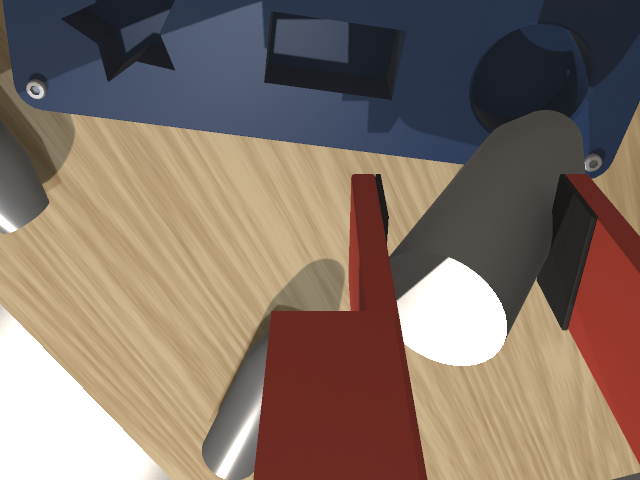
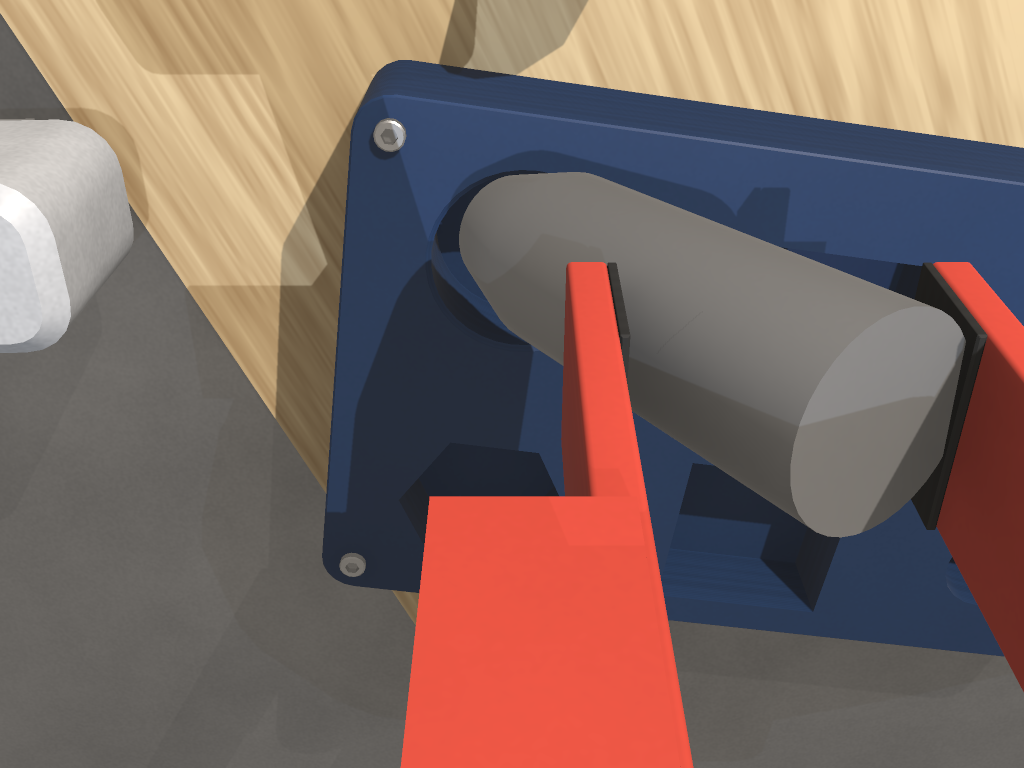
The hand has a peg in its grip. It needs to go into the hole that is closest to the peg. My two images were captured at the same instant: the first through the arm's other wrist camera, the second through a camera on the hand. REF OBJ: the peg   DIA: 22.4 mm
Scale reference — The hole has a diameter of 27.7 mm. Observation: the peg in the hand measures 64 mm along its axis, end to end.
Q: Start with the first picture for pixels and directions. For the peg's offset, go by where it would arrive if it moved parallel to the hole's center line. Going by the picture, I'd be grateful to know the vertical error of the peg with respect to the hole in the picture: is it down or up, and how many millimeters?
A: Down, 9.5 mm

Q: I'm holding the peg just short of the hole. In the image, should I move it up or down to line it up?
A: up

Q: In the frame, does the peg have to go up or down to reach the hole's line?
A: It has to go up in the frame.

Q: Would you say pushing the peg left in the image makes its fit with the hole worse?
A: No

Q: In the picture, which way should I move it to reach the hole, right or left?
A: left

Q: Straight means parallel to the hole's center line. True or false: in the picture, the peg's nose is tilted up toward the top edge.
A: True

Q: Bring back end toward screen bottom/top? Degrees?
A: Toward screen top, 3°

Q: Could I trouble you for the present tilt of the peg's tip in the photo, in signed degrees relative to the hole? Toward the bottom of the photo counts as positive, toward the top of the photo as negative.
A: -3°

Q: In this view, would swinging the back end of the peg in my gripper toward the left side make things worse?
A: Yes

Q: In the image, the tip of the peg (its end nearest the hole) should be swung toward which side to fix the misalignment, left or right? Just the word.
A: left
